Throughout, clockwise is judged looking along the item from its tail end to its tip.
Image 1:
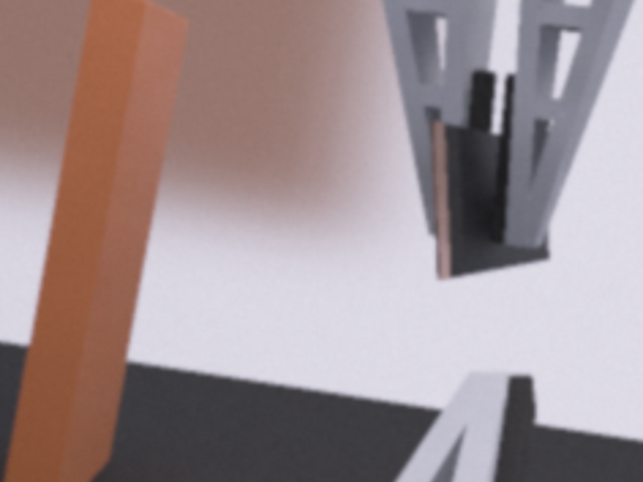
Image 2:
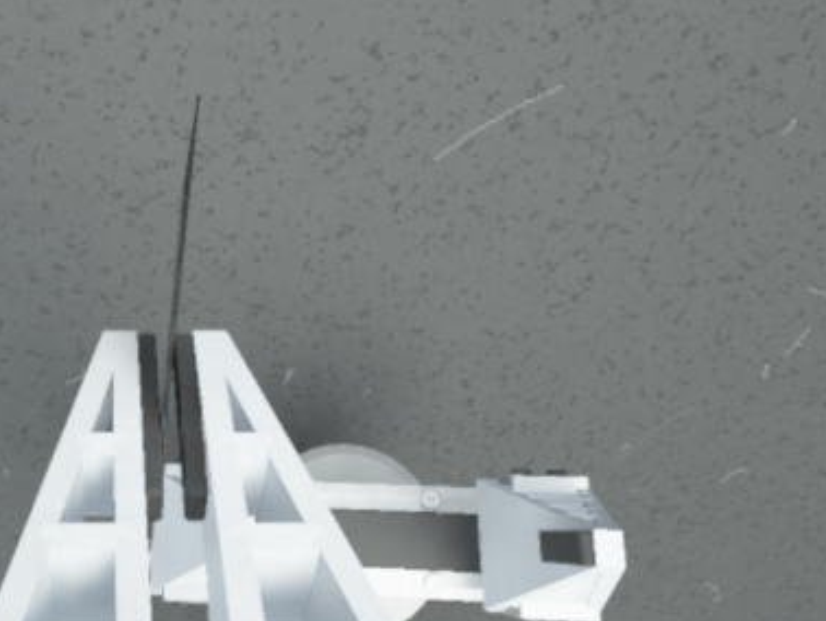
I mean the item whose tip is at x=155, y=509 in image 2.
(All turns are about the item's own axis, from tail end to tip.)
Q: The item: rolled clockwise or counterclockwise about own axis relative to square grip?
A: Clockwise
